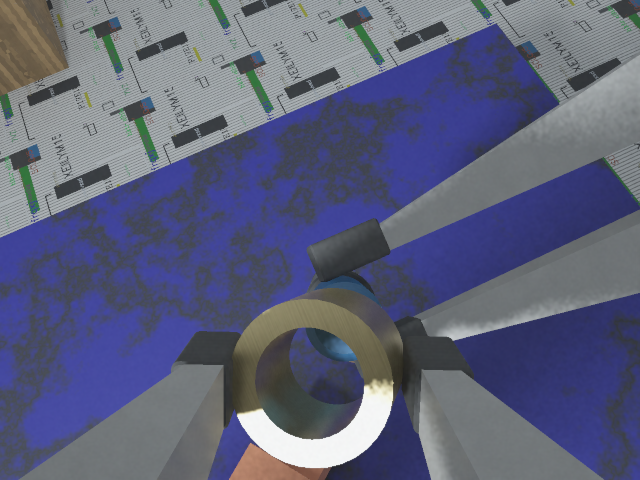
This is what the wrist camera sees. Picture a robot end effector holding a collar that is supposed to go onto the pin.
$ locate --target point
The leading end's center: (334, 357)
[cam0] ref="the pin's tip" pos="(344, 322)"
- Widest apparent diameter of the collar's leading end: 142 px
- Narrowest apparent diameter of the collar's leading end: 134 px
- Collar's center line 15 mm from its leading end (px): (317, 374)

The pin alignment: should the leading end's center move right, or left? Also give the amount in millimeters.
2.2 mm right

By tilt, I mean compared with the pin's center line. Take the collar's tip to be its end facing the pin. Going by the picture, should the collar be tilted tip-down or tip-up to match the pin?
tip-down

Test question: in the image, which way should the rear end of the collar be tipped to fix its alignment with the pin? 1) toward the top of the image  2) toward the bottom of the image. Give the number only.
1
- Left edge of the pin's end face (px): (314, 322)

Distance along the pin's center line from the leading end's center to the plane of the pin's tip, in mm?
Hard to tell when looking along the axis: roughly 0 to 9 mm. A side view would settle it.

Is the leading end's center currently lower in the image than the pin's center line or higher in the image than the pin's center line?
Lower

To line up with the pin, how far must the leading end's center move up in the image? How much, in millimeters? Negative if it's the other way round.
6.8
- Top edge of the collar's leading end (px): (334, 287)
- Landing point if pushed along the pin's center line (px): (334, 355)

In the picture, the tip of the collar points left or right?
right

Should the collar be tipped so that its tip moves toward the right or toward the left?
Its tip should move toward the left.
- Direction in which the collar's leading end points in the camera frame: [0.22, -0.01, 0.97]
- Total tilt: 13°
